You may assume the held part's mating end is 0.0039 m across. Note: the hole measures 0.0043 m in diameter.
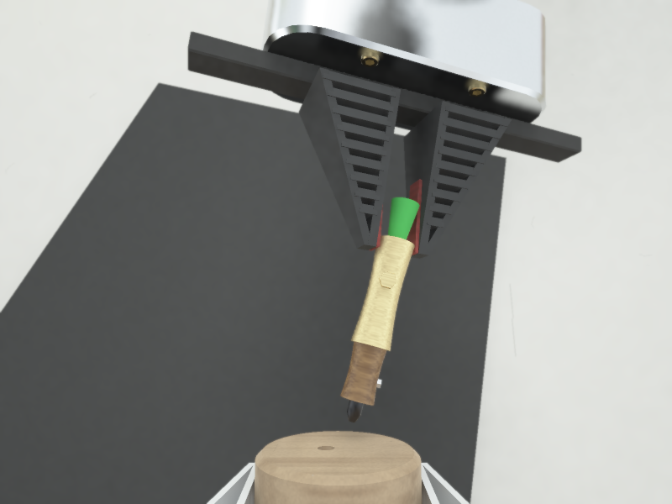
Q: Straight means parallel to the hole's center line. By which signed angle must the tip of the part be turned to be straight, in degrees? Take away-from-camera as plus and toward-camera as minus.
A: +4°
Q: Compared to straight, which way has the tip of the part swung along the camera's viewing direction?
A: Toward the camera
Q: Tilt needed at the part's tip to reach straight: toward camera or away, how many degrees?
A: Away, 4°
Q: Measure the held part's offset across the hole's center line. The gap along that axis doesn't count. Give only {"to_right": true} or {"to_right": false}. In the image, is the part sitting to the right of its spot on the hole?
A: {"to_right": true}
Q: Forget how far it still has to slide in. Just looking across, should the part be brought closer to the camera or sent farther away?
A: closer
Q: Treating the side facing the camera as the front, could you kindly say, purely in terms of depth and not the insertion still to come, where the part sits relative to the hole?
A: Behind it
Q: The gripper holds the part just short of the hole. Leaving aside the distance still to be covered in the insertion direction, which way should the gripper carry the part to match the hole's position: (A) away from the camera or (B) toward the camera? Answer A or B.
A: B
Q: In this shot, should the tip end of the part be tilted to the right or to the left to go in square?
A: It should be tilted to the right.
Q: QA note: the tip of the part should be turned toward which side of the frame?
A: Right
